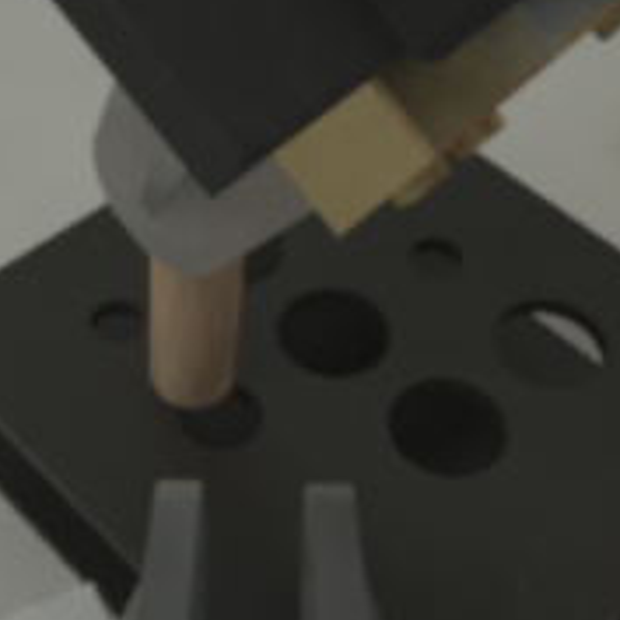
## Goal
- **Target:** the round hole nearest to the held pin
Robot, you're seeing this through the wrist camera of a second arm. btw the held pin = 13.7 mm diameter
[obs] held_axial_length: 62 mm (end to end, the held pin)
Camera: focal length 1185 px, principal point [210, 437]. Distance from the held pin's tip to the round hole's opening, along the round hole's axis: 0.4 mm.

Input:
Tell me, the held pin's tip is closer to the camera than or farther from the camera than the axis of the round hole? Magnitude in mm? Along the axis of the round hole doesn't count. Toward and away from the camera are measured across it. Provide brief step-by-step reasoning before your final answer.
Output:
Tip at [192, 374], round hole at [220, 414]
Gap along the axis ≈ 0.4 mm
Pushed straight in, it lands at [192, 376]
Its miss has a component of 38.2 px farther from the camera
Scale that way ≈ 4.89 px/mm
Offset = 38.2 / 4.89 = 7.8 mm
Answer: 7.8 mm farther

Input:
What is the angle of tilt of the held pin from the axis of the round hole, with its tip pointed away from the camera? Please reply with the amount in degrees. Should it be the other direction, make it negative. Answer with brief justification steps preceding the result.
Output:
If it were straight, the held pin would be seen about 37° from end-on
It's seen about 39° from end-on
Its upper end leans 39 - 37 = 2° farther from the camera, so its tip points closer to the camera
Answer: -2
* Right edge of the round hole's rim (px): [263, 415]
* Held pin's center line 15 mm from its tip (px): [194, 315]
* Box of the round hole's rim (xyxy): [177, 380, 263, 450]
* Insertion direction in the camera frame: [-0.01, 0.56, 0.83]
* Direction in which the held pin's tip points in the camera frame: [-0.04, 0.58, 0.81]
